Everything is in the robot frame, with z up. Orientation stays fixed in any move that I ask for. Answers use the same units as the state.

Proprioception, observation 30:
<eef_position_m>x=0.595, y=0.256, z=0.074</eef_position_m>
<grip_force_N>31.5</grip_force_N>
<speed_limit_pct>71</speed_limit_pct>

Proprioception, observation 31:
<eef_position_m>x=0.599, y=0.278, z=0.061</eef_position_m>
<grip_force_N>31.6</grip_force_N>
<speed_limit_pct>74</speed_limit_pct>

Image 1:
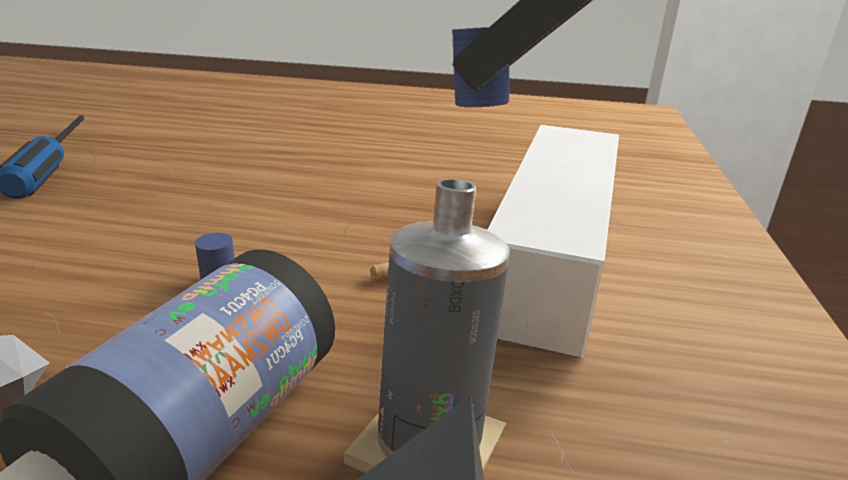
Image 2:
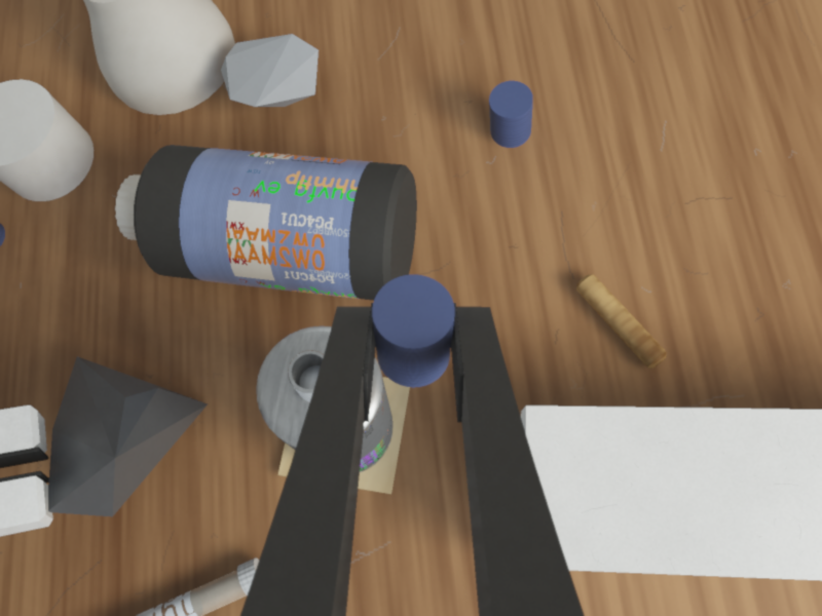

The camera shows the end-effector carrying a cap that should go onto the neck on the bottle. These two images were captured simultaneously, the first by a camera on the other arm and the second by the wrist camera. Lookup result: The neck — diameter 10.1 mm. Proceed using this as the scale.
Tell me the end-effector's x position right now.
0.599 m
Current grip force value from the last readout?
31.6 N
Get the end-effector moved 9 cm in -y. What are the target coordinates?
x=0.599, y=0.188, z=0.061
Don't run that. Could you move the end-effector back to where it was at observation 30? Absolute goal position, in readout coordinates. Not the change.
x=0.595, y=0.256, z=0.074
